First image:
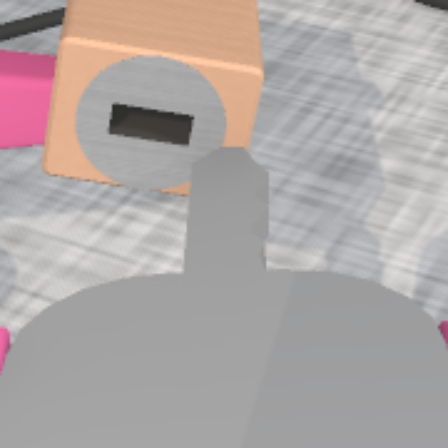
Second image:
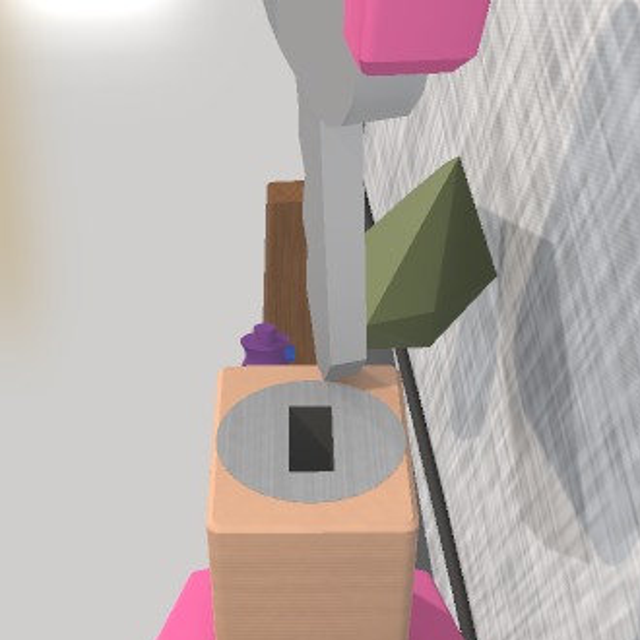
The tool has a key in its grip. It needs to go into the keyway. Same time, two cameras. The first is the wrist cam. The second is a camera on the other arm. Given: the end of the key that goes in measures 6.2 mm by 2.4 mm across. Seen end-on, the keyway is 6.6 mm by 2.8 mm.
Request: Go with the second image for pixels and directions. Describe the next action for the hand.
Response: Swing the key's rear end 3° right and 3° away from the camera, pivoting on its leading end. Twist it 13° clockwise, as seen from its rear end. Shift the key 2 mm left and 7 mm toward the camera. Then guide it straight in.

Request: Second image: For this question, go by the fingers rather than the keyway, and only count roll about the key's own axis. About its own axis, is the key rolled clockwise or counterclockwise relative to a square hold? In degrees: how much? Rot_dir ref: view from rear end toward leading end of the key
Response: 2° counterclockwise

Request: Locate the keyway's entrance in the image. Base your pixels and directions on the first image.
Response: (150, 124)

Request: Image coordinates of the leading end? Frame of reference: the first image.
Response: (231, 160)

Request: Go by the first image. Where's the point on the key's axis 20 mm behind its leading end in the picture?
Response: (228, 283)

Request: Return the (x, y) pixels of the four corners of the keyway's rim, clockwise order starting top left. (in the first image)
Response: (112, 102), (194, 115), (188, 146), (107, 133)

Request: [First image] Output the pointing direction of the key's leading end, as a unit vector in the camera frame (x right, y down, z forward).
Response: [0.02, -0.45, 0.89]

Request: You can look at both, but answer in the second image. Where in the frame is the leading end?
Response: (337, 369)

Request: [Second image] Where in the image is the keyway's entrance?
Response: (310, 438)

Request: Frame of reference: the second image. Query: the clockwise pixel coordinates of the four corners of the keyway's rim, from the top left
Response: (288, 406), (331, 406), (334, 472), (288, 472)

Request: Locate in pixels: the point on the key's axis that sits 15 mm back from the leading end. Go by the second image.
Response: (330, 173)

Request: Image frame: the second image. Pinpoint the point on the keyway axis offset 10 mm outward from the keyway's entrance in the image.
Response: (311, 306)

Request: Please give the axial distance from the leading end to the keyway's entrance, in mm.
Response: 0

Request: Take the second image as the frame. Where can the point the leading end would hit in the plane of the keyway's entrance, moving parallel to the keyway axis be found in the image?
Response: (337, 372)

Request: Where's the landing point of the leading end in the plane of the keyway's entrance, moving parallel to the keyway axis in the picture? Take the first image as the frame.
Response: (231, 158)
